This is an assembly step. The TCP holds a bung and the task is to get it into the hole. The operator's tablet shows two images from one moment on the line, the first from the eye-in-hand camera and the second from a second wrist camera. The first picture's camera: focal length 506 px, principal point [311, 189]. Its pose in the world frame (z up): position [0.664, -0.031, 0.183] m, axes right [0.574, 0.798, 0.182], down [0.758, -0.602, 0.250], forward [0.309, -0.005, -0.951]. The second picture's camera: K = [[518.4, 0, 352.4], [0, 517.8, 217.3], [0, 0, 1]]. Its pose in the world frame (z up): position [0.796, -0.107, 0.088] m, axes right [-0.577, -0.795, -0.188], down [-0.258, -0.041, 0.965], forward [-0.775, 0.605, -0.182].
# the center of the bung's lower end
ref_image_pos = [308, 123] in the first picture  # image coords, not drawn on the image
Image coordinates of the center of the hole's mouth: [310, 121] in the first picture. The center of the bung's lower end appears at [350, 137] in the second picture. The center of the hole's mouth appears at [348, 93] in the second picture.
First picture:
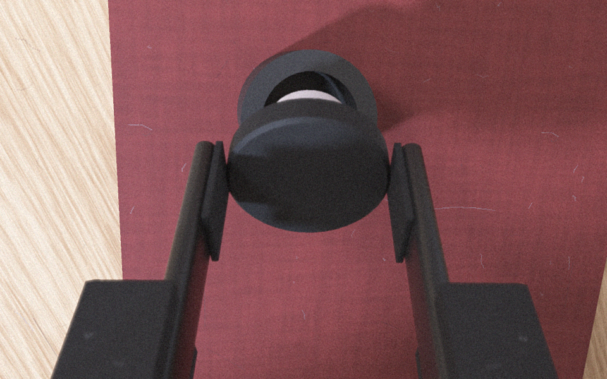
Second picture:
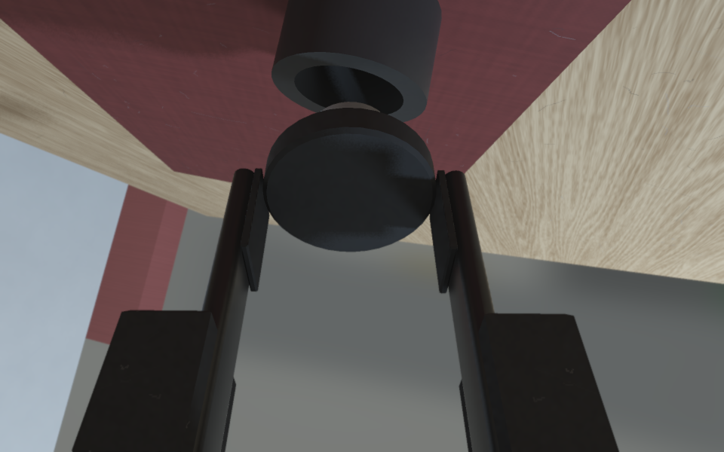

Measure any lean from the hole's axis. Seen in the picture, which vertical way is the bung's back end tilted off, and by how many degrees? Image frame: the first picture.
Down, 32°

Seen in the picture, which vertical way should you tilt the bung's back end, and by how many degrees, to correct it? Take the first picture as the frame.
Up, 32°

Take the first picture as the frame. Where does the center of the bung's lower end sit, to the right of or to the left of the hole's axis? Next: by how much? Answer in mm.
3 mm left

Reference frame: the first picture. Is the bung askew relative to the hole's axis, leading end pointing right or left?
Right

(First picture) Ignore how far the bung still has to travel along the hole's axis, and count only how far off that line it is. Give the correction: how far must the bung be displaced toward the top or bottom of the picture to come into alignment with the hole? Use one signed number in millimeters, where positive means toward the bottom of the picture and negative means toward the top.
+1 mm
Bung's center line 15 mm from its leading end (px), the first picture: [308, 160]
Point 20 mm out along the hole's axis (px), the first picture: [324, 130]
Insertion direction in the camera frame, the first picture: [-0.18, -0.25, 0.95]
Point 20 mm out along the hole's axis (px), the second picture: [334, 162]
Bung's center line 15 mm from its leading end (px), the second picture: [349, 174]
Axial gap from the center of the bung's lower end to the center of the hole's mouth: 12 mm
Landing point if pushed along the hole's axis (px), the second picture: [358, 96]
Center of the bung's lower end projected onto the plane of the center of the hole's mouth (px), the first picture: [301, 118]
